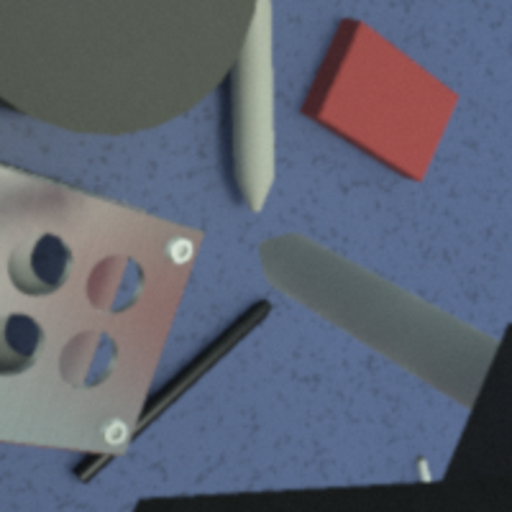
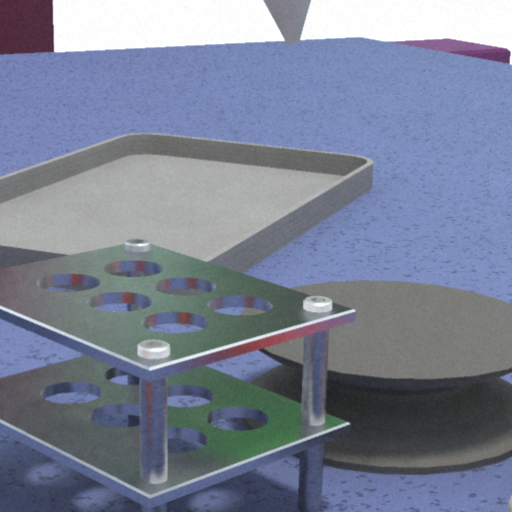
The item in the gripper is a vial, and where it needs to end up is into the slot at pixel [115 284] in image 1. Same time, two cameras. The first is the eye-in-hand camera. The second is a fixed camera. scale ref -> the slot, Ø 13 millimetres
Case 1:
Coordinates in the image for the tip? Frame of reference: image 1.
(264,246)

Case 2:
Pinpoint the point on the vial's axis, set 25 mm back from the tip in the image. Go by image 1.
(336,288)

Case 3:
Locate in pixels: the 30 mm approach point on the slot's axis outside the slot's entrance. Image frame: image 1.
(195,322)

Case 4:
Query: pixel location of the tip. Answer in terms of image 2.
(293,43)

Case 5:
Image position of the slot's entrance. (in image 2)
(240,305)

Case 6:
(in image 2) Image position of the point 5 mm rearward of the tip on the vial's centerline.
(290,17)

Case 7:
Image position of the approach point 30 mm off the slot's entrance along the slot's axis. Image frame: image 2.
(243,156)

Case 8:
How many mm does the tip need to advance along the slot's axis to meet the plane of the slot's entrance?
49.6 mm

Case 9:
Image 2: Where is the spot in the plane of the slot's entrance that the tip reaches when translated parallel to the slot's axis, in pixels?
(285,282)

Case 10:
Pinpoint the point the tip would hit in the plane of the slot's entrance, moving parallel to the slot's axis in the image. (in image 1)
(121,192)

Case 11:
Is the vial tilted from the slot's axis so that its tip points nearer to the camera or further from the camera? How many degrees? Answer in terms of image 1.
6 deg further

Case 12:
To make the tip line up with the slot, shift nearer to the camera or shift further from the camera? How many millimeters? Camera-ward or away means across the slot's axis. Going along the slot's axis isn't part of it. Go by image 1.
7.8 mm further

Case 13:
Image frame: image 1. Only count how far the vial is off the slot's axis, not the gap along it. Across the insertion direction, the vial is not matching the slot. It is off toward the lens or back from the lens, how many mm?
Toward the lens, 7.8 mm.

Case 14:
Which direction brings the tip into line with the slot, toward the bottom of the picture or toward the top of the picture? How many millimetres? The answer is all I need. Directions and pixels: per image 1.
17.9 mm down

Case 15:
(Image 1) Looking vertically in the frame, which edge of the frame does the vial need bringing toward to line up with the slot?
The bottom edge

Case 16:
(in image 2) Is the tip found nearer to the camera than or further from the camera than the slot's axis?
Further

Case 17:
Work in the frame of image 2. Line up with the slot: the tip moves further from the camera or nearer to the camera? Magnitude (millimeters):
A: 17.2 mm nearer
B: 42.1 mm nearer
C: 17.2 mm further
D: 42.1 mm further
A
